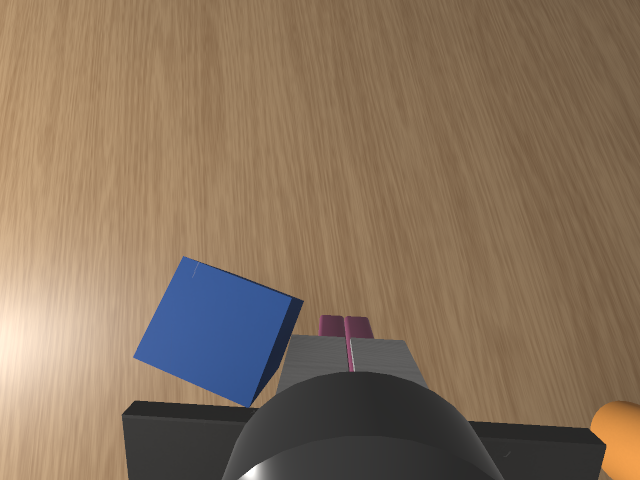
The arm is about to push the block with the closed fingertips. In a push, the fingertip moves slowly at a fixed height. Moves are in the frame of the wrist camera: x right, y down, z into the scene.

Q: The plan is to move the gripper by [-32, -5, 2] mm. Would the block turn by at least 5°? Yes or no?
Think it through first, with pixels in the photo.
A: The push goes from [342, 335] to [281, 325].
In the photo, it goes mostly left.
The center of mass is at [239, 322]. Projected to the push's height, it's at [251, 319].
The push's line passes through the center of mass.
Pushing left, through the center of mass, slides it with almost no turn.
Answer: No

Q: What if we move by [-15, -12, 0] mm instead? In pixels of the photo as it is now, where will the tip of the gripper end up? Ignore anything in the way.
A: [313, 312]

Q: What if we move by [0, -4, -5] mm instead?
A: [343, 331]

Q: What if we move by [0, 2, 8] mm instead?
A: [341, 333]
